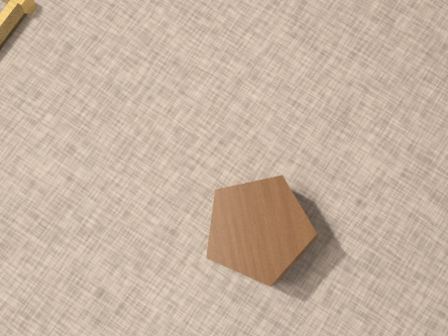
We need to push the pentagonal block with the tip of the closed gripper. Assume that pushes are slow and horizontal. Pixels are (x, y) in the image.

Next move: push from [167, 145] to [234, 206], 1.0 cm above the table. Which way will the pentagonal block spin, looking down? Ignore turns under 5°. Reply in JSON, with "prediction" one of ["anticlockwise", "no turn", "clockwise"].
{"prediction": "no turn"}
